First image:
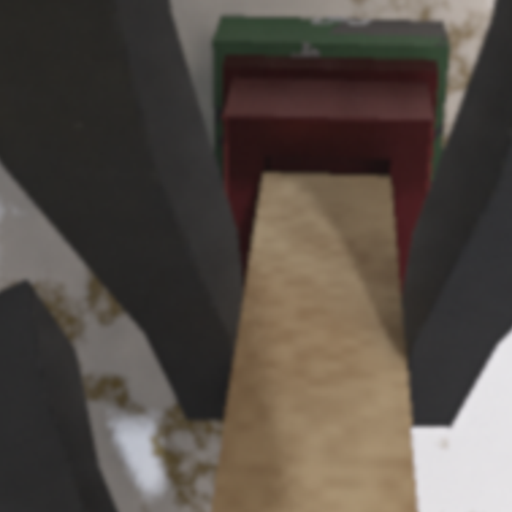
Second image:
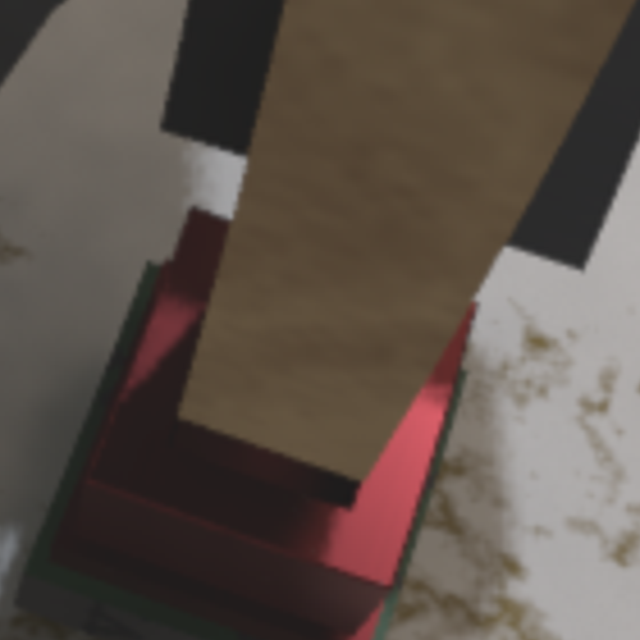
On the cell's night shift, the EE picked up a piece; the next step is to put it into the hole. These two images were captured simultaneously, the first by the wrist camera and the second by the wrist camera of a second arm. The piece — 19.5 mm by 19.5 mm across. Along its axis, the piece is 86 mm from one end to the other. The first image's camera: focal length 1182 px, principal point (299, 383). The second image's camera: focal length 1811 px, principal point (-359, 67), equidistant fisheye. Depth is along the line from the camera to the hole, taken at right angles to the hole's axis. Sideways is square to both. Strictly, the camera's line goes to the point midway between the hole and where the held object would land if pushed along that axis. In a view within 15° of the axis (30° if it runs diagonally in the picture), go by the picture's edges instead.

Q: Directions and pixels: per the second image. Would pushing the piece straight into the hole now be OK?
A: Yes. It's lined up and straight, so push it straight in.
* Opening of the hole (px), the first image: (326, 215)
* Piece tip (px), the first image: (325, 233)
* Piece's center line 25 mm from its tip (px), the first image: (322, 307)
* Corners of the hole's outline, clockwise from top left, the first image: (264, 155), (391, 158), (384, 272), (264, 269)
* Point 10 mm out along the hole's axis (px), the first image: (325, 241)
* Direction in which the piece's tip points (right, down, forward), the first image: [0.03, -0.52, 0.85]
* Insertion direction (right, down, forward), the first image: [0.03, -0.52, 0.85]
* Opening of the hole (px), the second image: (290, 390)
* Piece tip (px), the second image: (301, 361)
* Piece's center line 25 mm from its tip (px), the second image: (346, 253)
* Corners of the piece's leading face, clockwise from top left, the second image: (239, 245), (419, 306), (364, 482), (177, 416)
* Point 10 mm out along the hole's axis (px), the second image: (306, 353)
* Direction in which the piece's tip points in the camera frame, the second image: [0.17, 0.51, 0.84]
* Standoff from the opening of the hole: 7.5 mm
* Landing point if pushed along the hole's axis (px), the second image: (290, 388)
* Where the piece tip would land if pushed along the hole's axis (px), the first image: (325, 214)
